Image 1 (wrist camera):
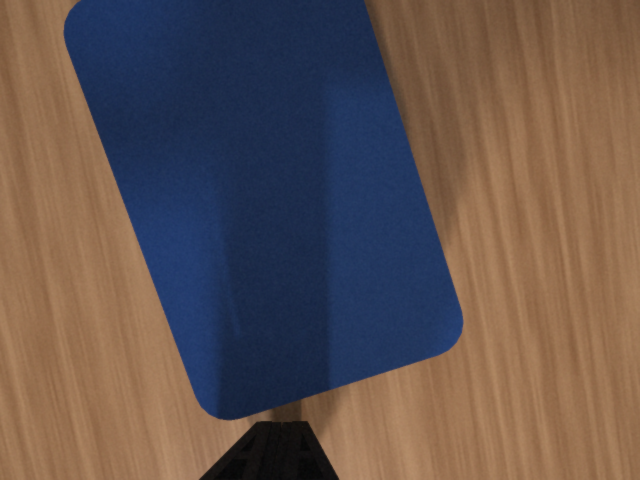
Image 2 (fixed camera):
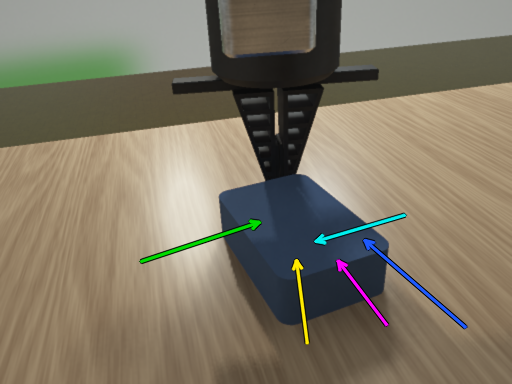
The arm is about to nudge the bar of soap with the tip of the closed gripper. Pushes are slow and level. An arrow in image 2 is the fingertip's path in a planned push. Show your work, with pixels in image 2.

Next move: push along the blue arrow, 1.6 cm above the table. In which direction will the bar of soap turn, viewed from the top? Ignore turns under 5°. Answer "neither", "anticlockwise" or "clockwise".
Center of mass: (295, 237)
Path: (465, 326) to (365, 240)
Looking along the push, its line passes 2.4 cm right of the center of mass.
Pushing on the right turns it counterclockwise.
Answer: anticlockwise
